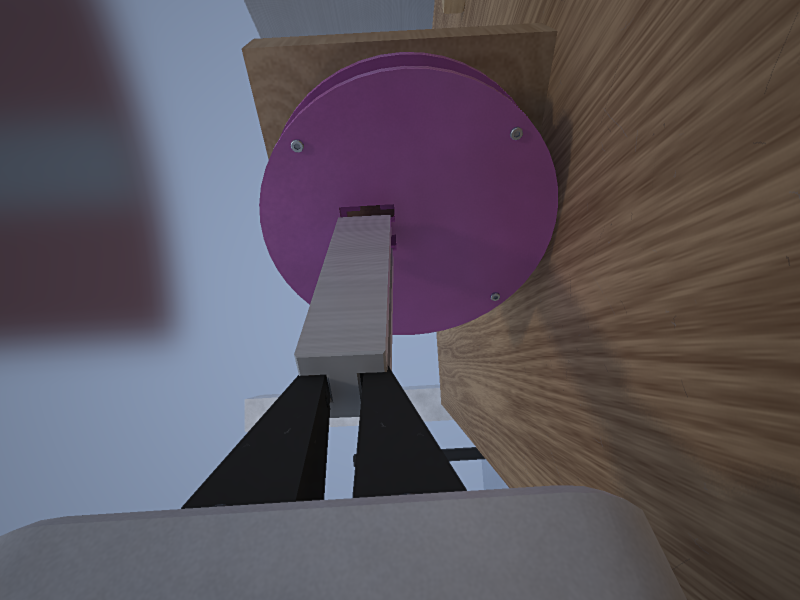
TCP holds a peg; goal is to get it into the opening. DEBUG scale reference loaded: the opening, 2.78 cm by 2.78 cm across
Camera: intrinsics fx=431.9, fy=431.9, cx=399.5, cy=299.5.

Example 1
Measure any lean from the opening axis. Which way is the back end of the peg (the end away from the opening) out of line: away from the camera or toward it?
Toward it

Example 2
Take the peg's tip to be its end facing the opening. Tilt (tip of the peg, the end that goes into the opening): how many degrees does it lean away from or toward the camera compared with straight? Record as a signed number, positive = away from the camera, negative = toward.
8°

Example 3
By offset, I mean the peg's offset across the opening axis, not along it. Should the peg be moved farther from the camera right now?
No

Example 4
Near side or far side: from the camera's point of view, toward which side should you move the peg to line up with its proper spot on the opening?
Near side

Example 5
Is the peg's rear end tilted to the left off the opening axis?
Yes

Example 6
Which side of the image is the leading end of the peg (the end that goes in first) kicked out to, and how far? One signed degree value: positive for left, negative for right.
-3°

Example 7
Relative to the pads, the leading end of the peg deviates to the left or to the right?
Right

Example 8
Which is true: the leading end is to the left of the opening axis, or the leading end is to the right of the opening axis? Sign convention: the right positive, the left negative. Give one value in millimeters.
-0.9

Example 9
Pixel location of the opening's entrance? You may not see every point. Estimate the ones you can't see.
(368, 229)

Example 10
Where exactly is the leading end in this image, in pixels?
(366, 239)

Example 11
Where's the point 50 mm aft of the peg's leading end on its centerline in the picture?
(359, 288)

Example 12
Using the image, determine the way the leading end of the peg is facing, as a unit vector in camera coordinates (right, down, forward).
[-0.01, -0.52, 0.85]

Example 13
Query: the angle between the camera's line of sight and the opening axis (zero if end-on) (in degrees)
31°

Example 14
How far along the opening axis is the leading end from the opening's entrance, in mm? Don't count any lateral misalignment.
8.1 mm

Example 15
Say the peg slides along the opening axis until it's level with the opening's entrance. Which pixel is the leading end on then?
(367, 231)

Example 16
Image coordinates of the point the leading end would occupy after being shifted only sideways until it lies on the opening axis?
(368, 238)
